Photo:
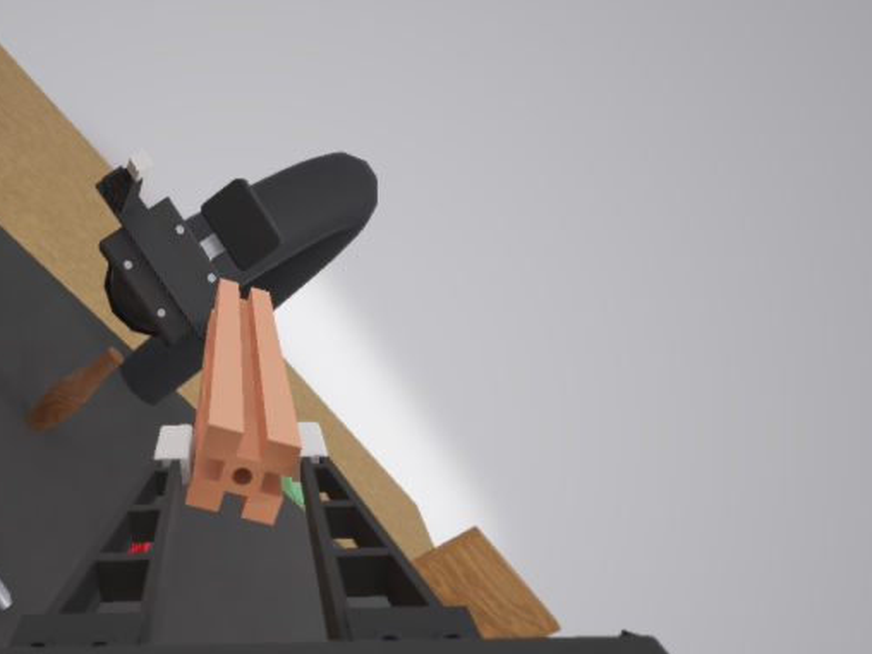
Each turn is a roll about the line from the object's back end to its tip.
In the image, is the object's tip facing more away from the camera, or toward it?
away
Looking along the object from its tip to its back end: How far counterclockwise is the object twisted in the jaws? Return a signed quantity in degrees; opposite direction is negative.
17.4
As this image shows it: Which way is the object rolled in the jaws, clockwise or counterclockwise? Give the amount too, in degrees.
17.4 deg clockwise
